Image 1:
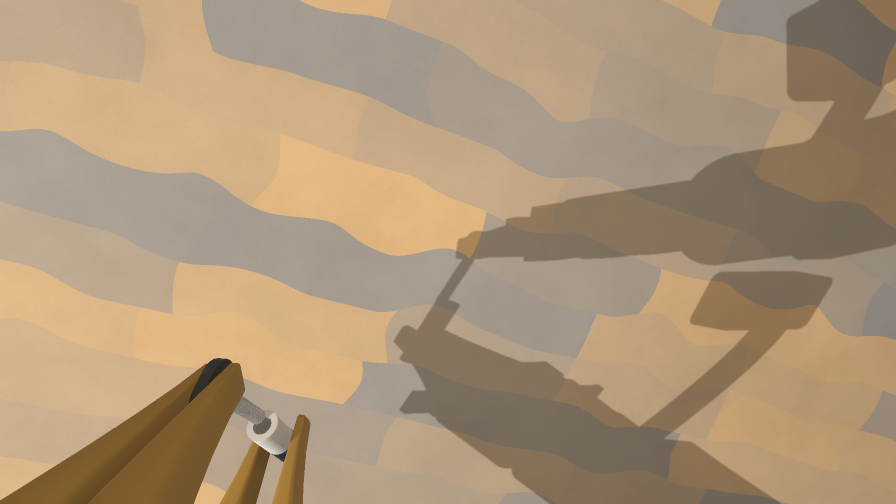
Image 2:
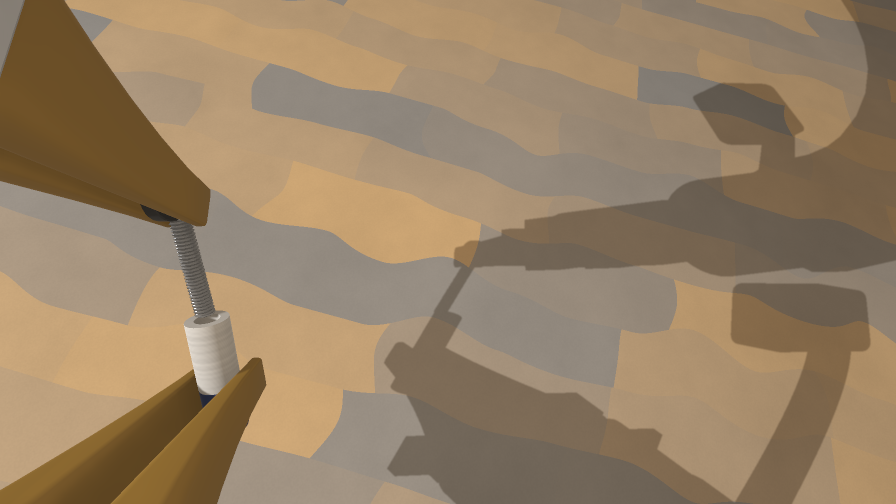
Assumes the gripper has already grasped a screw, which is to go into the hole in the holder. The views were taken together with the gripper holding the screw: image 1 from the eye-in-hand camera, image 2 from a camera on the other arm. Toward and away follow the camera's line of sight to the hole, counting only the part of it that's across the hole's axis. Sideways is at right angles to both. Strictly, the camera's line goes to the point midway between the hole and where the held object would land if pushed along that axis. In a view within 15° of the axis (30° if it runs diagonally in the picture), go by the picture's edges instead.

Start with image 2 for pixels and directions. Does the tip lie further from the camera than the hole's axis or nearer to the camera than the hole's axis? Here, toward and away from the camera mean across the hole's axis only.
Further

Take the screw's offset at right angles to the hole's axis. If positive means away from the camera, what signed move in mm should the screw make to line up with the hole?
-3.3 mm

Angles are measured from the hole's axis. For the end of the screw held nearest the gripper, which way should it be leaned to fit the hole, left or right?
right

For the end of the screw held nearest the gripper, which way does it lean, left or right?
left

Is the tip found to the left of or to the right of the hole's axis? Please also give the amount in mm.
Left, 0.2 mm

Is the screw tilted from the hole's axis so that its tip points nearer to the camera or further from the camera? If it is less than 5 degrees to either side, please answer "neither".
neither

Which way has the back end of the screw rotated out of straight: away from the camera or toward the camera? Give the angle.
Toward the camera, 2°

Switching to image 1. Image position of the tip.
(258, 417)

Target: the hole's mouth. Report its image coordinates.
(262, 425)

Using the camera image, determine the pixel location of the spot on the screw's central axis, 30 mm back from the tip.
(217, 391)

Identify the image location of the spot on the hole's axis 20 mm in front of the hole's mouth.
(239, 406)

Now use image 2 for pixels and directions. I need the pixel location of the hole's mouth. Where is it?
(207, 318)

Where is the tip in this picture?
(205, 313)

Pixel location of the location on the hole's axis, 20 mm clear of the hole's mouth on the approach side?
(192, 246)

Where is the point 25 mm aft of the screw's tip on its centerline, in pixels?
(181, 225)

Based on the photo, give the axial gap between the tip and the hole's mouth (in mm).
0.3 mm

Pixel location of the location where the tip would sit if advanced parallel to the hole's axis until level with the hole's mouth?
(205, 314)

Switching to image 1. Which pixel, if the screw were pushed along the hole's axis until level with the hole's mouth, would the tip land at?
(259, 417)
